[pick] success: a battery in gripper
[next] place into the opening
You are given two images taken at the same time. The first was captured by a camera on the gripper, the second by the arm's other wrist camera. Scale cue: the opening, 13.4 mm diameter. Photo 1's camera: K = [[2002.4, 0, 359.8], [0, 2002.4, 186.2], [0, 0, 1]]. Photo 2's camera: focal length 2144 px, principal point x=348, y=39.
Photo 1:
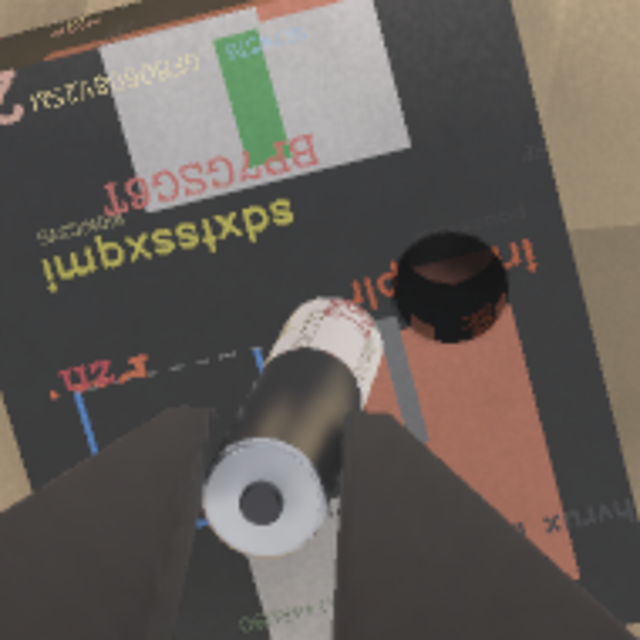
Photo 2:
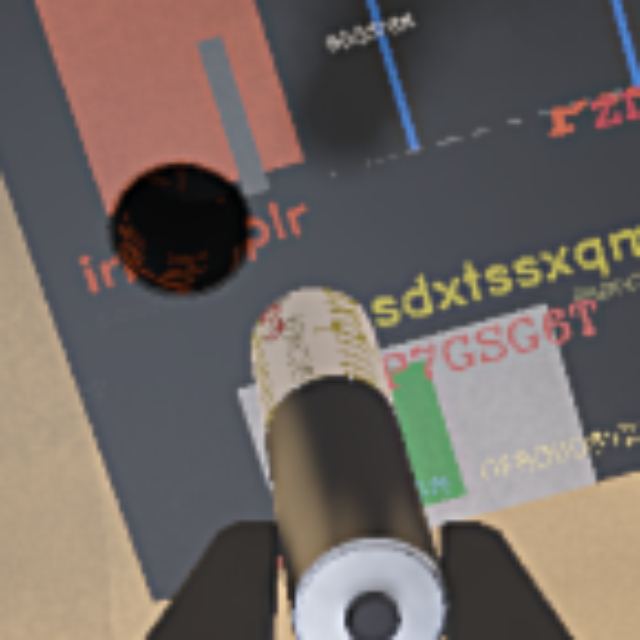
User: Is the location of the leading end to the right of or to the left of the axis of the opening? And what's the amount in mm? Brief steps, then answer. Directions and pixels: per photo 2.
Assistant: Leading end at x=312, y=343, opening at x=180, y=229
Gap along the axis ≈ 25.8 mm
Pushed straight in, it lands at x=311, y=237
Its miss has a component of 131.0 px right
Scale that way ≈ 10.37 px/mm
Offset = 131.0 / 10.37 = 12.6 mm
Answer: right, 12.6 mm

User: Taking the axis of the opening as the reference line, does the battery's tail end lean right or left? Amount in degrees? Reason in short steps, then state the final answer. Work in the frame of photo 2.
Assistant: Leading end at x=312, y=343
30 mm back along its center line: x=349, y=511
If it were straight, that would be at x=313, y=511
The difference has a component of 35.2 px right
At about 13.96 px/mm, that's 35.2 / 13.96 = 2.5 mm
Its tail end leans asin(2.5 / 30) = 5° that way, so its leading end points left
Answer: right, 5°
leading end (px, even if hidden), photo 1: x=332, y=345
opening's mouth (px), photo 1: x=450, y=289
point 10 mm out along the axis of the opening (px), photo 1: x=451, y=314
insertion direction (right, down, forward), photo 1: [0.03, -0.22, 0.97]
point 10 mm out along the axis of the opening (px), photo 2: x=174, y=267
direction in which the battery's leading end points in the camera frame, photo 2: [-0.10, -0.26, 0.96]
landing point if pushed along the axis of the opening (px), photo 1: x=342, y=279
